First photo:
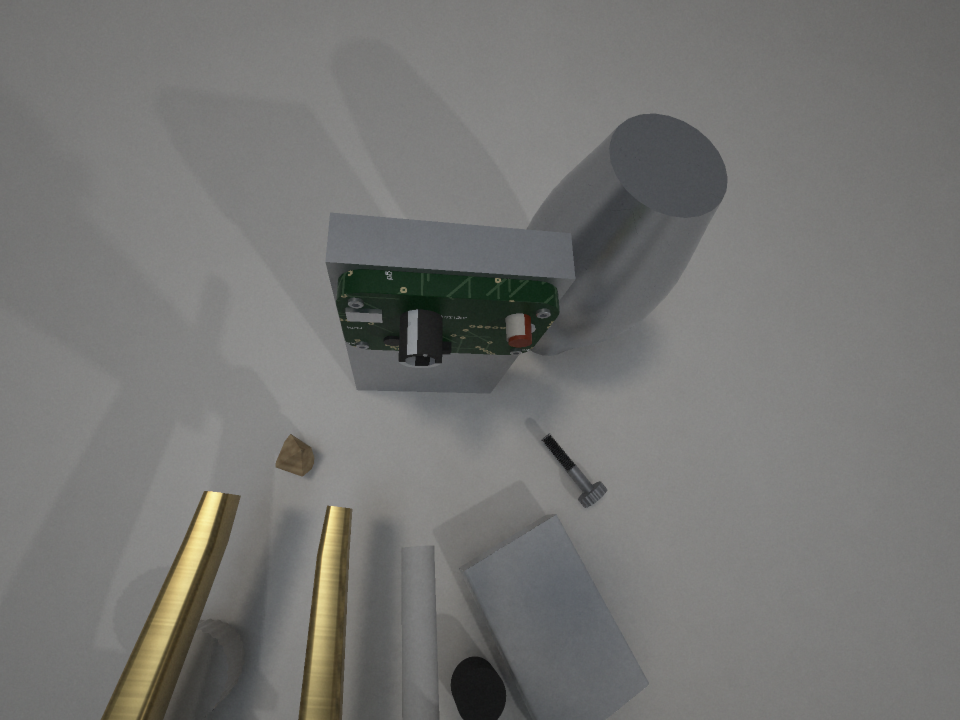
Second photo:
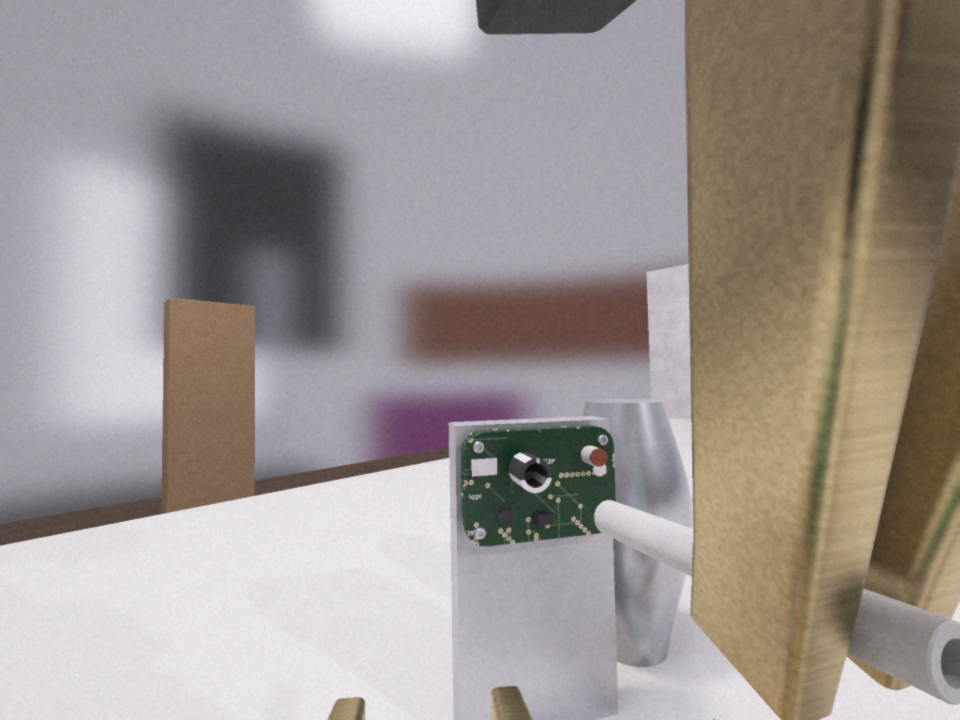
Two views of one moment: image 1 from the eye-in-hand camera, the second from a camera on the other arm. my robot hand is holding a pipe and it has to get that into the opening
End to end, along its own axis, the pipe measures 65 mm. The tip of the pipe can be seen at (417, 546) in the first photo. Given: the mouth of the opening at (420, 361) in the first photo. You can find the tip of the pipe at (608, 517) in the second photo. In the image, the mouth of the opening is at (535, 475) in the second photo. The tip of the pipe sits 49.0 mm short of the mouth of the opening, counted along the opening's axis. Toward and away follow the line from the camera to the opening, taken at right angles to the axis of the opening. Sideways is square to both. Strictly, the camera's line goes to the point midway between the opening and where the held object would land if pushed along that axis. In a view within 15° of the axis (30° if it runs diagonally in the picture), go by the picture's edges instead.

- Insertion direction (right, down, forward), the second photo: [-0.24, 0.05, 0.97]
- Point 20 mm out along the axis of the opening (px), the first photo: (419, 431)
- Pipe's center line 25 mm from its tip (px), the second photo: (681, 547)
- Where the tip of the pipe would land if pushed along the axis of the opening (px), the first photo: (421, 361)
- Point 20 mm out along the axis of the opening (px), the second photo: (559, 489)

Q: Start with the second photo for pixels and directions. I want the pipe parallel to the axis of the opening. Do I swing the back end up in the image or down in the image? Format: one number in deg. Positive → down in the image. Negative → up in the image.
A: +4

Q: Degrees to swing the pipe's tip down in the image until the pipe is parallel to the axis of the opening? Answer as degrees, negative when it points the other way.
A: -4

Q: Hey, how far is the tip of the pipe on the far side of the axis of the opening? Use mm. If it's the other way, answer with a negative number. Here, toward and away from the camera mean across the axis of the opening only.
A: +0.2
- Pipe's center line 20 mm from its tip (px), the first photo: (419, 638)

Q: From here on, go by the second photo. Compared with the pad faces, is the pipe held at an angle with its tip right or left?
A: Left
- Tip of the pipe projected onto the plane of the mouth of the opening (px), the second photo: (536, 475)
